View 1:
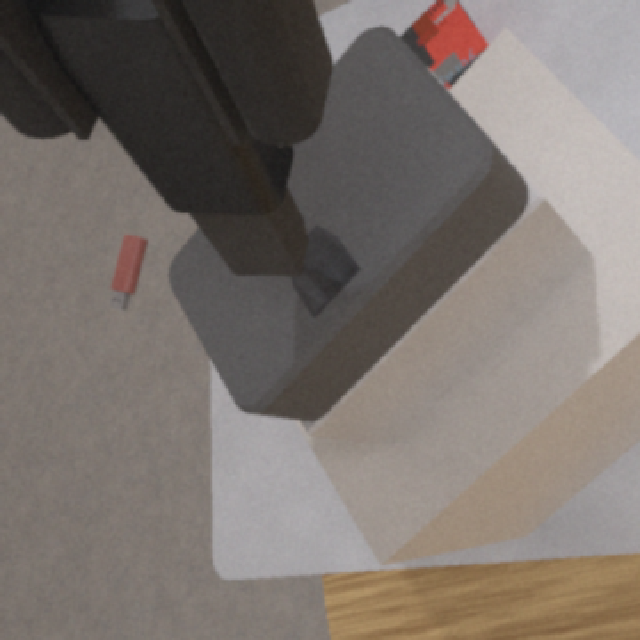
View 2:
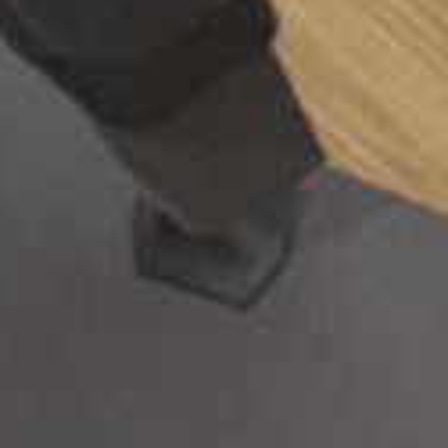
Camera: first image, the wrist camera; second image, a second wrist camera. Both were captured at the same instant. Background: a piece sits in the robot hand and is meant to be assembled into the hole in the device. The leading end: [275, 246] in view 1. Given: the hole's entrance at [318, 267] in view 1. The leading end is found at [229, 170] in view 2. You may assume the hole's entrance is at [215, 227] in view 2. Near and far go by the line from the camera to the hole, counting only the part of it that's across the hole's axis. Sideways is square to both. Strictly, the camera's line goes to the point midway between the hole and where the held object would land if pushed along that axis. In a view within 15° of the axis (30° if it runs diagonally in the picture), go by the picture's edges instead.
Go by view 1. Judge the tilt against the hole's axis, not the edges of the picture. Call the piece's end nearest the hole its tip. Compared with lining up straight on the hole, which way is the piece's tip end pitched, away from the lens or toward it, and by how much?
Away from the lens, 13°

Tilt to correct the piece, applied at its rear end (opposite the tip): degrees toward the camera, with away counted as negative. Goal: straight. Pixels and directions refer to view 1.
-13°

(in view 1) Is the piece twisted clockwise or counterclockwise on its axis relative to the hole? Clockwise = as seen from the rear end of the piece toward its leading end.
Clockwise

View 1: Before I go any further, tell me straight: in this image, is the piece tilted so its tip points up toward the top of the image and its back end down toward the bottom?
No

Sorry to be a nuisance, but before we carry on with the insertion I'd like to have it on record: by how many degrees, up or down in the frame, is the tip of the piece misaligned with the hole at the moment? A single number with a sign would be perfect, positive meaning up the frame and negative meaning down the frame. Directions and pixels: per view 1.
-26°
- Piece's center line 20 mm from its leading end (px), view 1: [227, 166]
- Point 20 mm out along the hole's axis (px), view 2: [241, 119]
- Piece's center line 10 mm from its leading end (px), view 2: [184, 97]
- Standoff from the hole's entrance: 12 mm
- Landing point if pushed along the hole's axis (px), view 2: [215, 229]
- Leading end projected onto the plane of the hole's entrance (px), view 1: [318, 266]
